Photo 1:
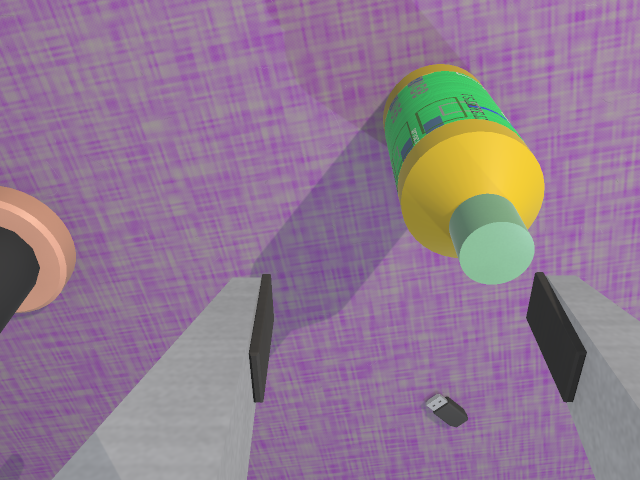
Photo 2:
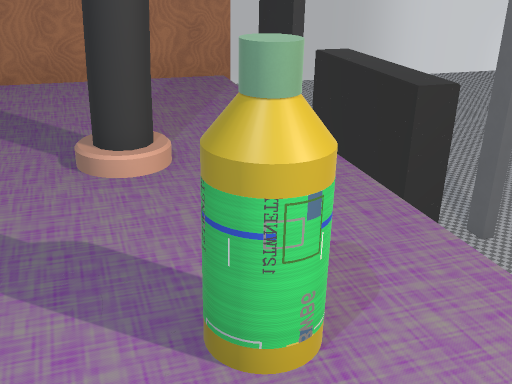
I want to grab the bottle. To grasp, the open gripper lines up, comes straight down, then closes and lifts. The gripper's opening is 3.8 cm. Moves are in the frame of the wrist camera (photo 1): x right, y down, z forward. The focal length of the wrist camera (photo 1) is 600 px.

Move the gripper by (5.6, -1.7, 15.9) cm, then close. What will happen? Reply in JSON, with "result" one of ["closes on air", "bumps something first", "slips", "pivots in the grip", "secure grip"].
{"result": "secure grip"}

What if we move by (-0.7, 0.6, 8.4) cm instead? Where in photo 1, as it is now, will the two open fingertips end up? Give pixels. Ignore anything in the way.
(269, 289) and (401, 288)
